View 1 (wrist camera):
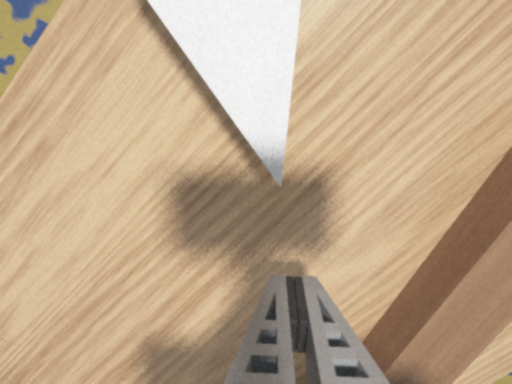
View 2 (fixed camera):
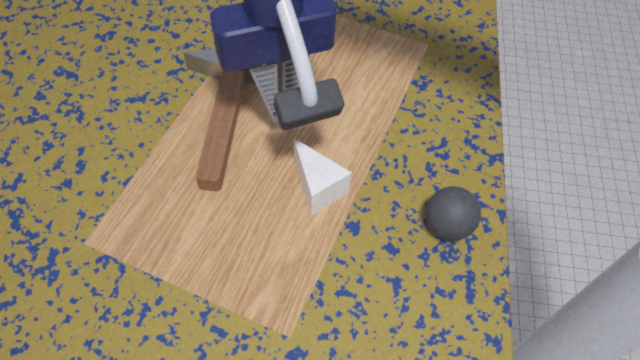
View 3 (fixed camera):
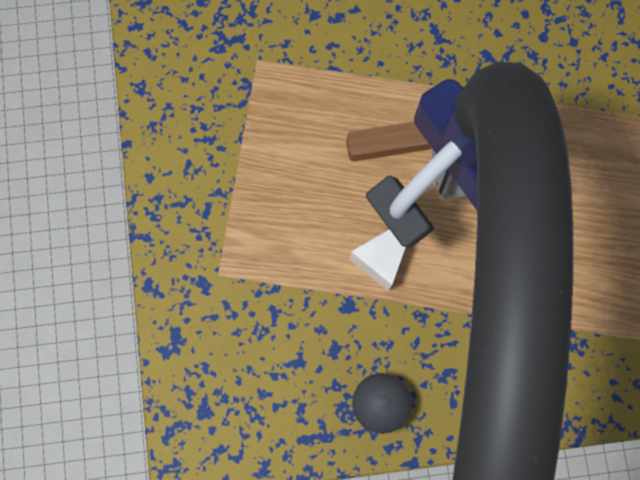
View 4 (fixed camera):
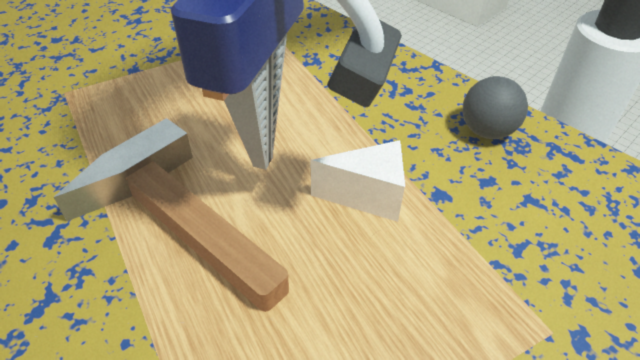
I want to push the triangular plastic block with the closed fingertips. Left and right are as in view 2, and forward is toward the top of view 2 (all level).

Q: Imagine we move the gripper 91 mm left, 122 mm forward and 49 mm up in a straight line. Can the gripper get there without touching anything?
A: Yes
